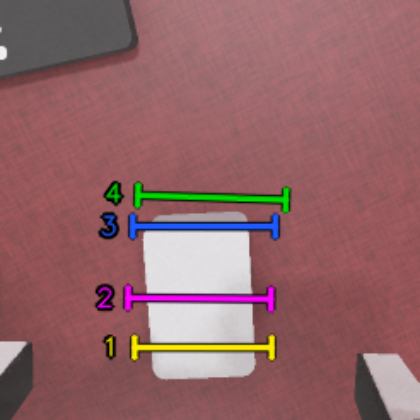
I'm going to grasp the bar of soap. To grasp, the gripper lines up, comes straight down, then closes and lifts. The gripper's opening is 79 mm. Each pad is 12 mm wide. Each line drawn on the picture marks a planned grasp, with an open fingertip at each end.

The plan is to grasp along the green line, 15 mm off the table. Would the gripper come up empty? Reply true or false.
true
